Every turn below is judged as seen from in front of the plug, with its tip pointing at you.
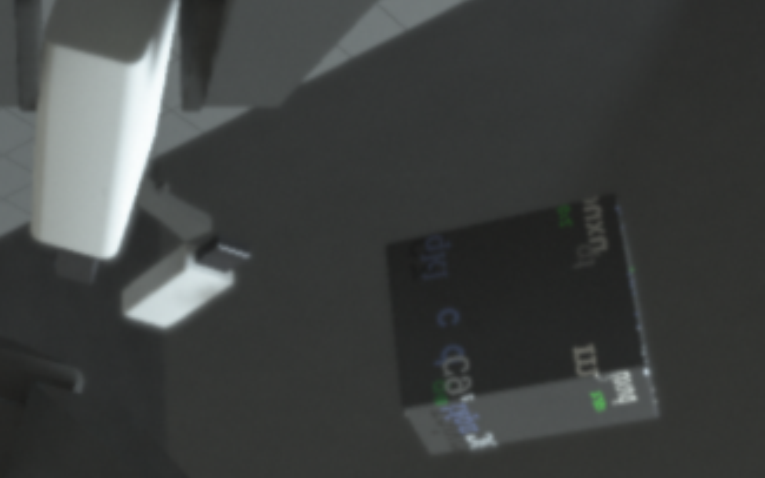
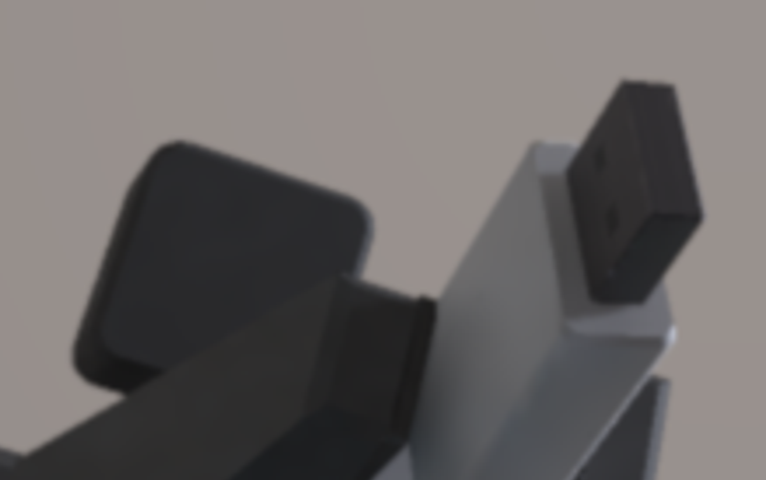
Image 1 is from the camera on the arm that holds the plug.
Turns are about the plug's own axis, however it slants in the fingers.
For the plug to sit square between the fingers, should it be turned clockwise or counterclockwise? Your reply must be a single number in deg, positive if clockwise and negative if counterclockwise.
16.5
